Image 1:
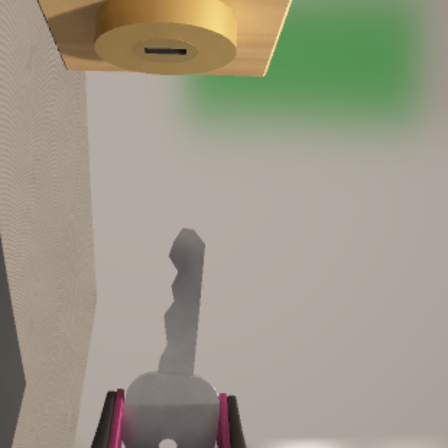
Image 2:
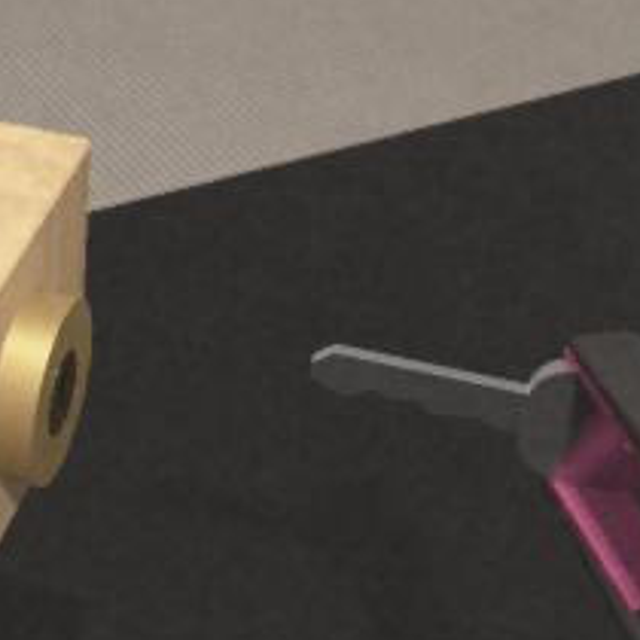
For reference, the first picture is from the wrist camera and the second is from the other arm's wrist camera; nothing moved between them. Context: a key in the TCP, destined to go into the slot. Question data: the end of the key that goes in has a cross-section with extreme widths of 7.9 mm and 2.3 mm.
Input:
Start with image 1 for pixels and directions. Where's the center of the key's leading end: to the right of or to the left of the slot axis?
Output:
Right
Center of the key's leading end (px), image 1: (187, 228)
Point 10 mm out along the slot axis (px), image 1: (163, 96)
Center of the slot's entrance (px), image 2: (62, 392)
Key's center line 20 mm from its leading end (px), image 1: (179, 321)
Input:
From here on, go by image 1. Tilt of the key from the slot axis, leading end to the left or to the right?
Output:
Right
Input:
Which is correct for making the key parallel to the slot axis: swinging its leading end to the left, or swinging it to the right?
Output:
Left
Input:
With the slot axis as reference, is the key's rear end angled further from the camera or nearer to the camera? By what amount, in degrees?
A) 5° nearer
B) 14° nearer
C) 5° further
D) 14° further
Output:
C
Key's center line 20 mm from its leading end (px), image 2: (444, 393)
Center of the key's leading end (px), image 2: (311, 364)
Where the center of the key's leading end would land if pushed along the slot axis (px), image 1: (192, 73)
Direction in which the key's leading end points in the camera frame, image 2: [-0.96, -0.19, 0.23]
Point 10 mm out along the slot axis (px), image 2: (124, 407)
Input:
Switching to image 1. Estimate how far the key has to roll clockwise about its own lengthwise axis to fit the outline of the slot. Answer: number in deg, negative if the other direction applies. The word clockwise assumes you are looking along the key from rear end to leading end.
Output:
0
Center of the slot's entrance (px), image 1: (165, 51)
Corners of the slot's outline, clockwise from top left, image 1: (144, 47), (186, 49), (186, 54), (145, 53)
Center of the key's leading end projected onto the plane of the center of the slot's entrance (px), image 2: (90, 314)
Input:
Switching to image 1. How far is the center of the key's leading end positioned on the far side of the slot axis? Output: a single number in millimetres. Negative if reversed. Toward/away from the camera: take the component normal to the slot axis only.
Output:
13.1
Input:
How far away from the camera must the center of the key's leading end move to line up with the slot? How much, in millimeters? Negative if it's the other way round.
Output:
-13.1
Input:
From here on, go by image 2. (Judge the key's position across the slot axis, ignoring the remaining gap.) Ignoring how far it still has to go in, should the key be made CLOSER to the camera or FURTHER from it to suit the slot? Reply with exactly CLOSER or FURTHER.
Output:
CLOSER
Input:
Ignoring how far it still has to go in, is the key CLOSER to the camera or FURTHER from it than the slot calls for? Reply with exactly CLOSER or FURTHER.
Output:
FURTHER
